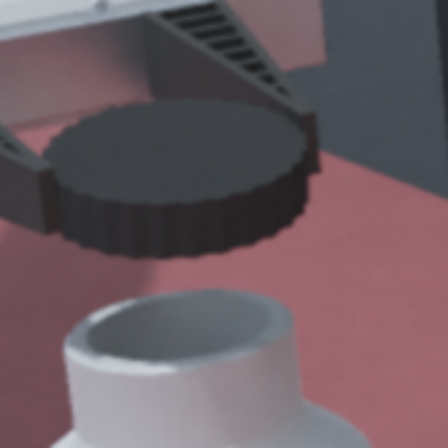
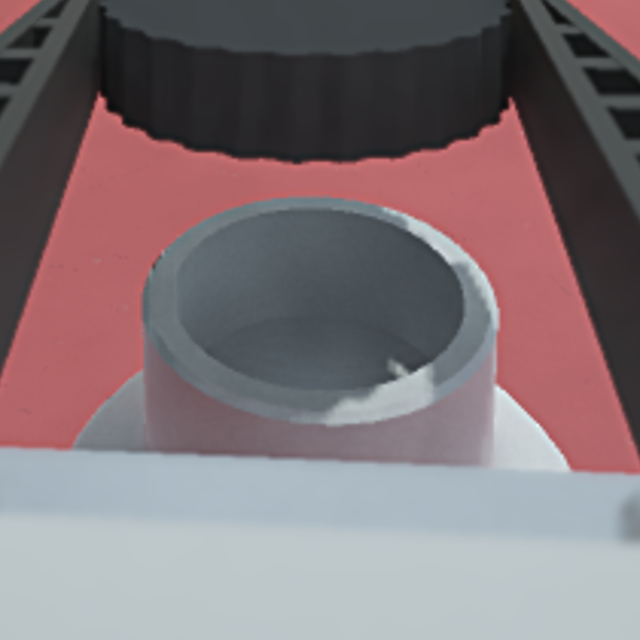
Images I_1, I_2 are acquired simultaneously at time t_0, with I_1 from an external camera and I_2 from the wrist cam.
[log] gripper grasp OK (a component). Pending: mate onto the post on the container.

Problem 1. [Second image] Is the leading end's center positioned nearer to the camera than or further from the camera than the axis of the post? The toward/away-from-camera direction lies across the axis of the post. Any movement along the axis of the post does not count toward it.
further
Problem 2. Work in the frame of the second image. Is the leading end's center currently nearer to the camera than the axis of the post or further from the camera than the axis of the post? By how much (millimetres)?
3.0 mm further
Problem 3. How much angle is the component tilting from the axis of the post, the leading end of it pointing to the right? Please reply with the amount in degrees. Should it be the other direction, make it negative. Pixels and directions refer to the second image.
+0.2
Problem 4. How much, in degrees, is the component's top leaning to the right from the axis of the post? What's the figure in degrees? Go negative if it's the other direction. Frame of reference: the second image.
-0.2
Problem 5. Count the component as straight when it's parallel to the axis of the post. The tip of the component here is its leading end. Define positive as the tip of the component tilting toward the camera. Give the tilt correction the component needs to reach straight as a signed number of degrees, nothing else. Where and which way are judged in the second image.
-8.1
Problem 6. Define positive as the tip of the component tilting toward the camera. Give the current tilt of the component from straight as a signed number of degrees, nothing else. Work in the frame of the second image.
8.1
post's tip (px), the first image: (179, 326)
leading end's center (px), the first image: (178, 202)
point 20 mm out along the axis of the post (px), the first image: (167, 227)
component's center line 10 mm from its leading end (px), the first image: (175, 154)
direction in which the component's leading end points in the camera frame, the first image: [-0.02, 0.91, 0.40]
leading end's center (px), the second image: (303, 86)
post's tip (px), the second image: (317, 288)
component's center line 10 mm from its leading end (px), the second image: (302, 5)
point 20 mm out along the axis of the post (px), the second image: (317, 138)
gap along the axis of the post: 25.2 mm
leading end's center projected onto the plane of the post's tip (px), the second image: (303, 273)
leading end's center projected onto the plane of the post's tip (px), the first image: (193, 329)
